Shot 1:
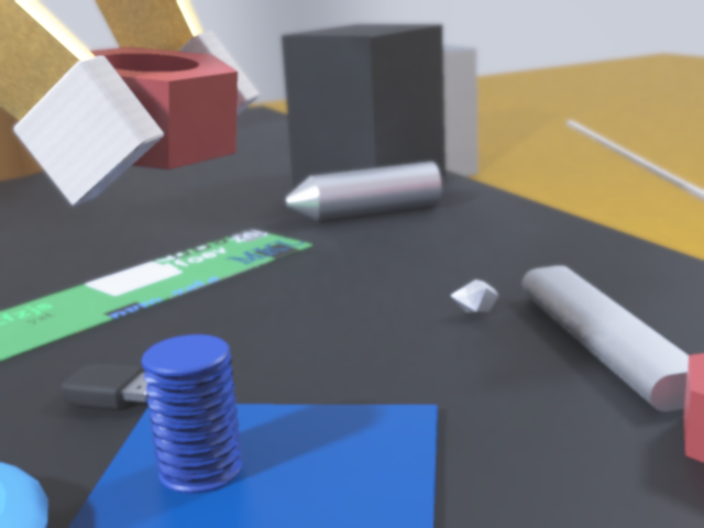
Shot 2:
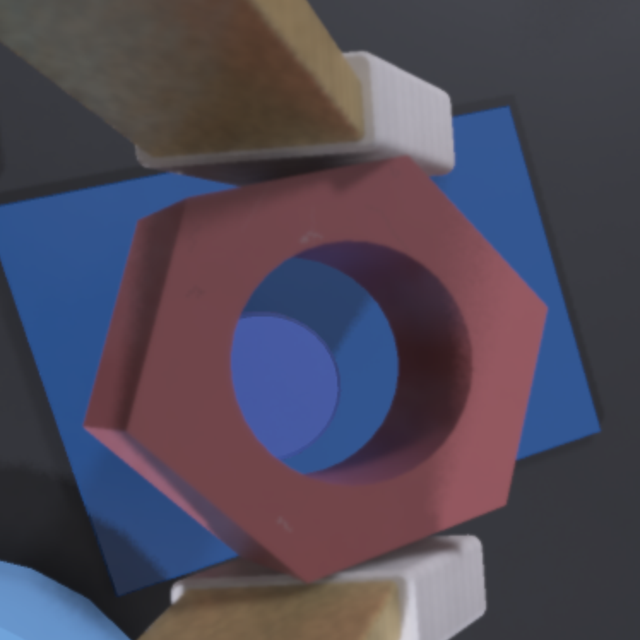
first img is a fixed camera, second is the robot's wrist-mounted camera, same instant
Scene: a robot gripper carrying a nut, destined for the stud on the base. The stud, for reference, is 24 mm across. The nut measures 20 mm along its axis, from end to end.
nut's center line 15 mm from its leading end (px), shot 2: (340, 363)
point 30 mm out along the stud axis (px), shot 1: (172, 244)
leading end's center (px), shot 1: (148, 144)
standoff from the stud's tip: 55 mm
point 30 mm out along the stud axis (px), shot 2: (299, 386)
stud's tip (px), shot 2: (264, 387)
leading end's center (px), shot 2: (292, 366)
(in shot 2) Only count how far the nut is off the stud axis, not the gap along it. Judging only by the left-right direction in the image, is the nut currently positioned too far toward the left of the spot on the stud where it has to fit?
Yes
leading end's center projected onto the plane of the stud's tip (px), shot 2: (228, 372)
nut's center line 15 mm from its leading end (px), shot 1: (147, 84)
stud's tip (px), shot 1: (185, 351)
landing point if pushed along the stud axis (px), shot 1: (174, 345)
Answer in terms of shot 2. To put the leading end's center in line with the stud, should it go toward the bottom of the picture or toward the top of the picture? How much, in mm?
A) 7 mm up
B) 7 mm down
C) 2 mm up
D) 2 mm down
D
